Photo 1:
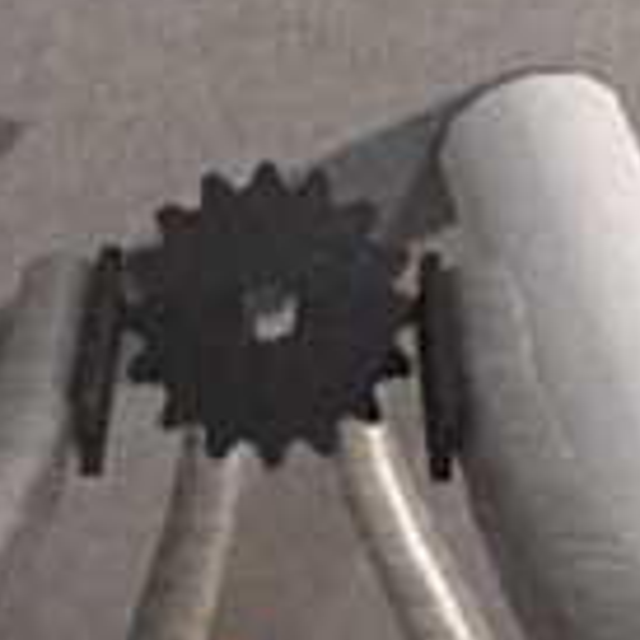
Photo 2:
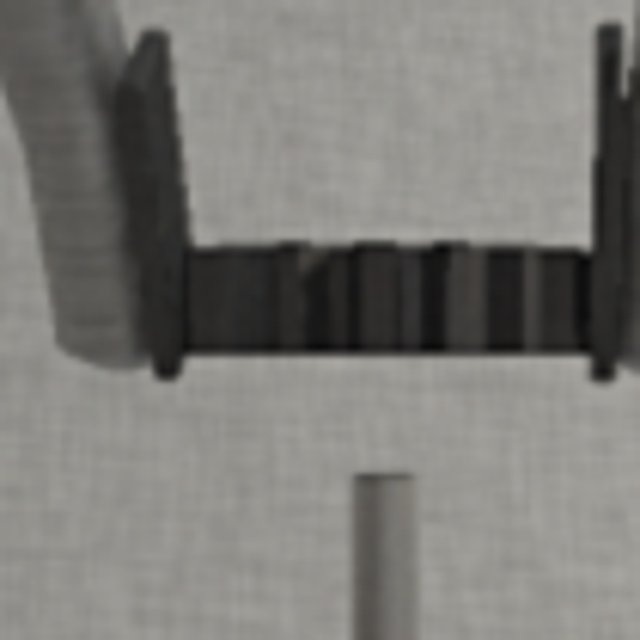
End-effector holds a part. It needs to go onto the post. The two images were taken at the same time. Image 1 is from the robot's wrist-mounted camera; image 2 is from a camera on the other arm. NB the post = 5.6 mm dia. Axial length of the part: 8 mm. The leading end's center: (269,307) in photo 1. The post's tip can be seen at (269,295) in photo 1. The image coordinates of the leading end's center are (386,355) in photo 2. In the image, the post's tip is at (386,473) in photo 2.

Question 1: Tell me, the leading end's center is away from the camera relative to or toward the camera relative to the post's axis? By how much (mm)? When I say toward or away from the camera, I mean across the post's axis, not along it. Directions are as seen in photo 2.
0 mm
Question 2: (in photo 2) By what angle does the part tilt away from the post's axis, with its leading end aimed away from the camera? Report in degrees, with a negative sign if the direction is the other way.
0
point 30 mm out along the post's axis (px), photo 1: (268,328)
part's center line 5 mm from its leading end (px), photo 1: (269,313)
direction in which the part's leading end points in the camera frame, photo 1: [0.00, -0.02, 1.00]
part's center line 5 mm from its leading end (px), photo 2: (386,288)
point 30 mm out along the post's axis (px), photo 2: (388,69)
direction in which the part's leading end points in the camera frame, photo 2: [0.00, 0.99, 0.16]
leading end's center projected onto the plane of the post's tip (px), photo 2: (385,473)
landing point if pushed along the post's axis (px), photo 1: (269,298)
